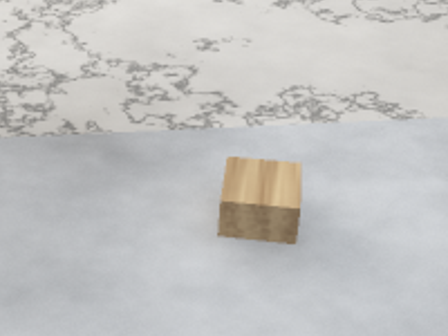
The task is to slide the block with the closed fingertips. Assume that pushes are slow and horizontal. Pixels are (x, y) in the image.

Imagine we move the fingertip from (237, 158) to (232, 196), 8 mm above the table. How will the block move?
It slides, and turns counterclockwise by about 25° (seen from above).
